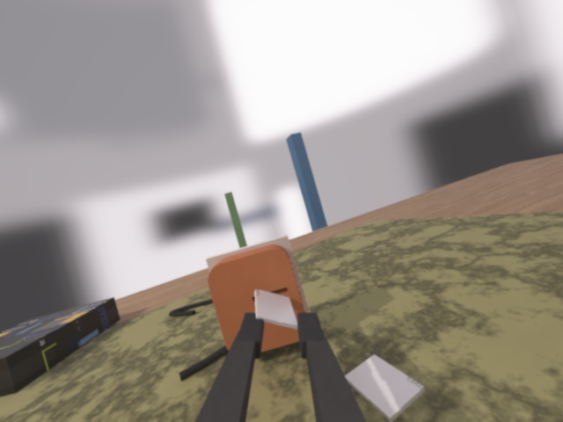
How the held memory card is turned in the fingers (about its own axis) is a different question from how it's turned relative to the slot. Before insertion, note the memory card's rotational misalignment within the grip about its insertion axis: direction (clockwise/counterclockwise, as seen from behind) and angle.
Clockwise, 19°

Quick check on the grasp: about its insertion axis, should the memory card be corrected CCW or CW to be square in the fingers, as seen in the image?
CCW

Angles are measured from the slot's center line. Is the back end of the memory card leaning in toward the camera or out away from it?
away

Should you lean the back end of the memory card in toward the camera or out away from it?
toward

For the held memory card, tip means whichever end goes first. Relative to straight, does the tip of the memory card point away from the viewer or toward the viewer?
toward

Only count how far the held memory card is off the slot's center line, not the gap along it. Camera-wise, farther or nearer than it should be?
Nearer

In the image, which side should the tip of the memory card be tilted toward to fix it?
Right

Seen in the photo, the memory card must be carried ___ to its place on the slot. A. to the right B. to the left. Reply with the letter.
B

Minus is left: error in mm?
1.3 mm

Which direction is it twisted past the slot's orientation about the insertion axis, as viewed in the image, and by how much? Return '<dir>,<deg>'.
clockwise,34

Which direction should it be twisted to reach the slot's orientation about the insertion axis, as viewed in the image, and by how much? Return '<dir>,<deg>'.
counterclockwise,34

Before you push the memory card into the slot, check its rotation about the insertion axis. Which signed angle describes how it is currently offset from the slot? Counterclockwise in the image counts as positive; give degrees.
-34°
